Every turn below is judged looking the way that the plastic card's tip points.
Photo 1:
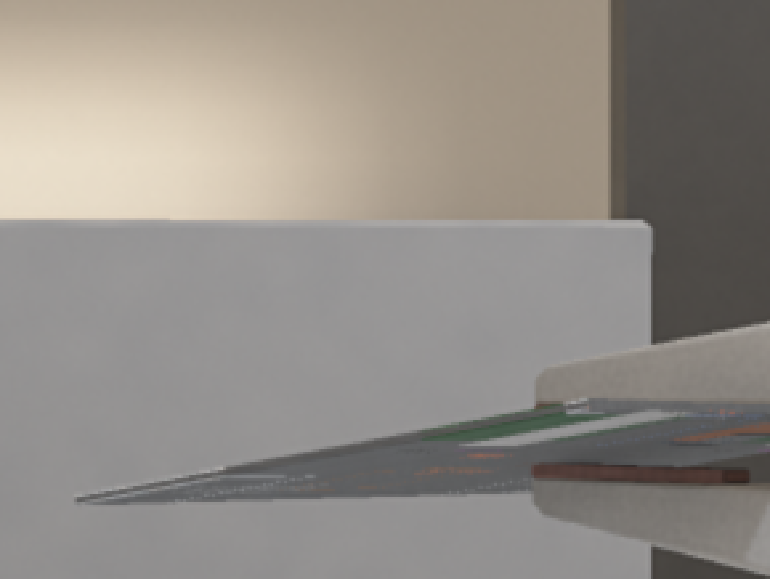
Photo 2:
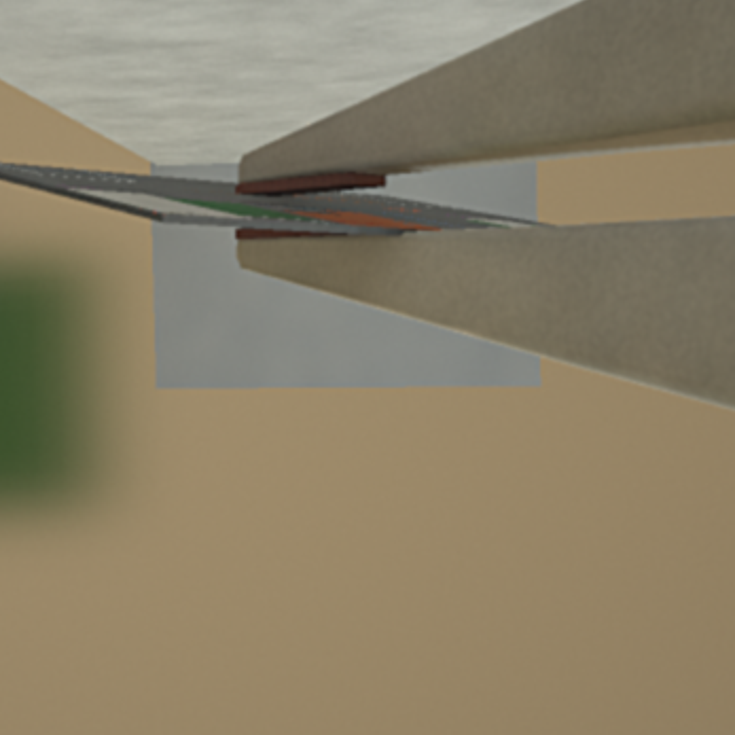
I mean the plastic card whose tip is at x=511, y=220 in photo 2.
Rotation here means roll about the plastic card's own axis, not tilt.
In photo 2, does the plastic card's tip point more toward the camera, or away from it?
Away
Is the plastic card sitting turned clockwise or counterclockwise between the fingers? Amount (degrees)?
11° clockwise
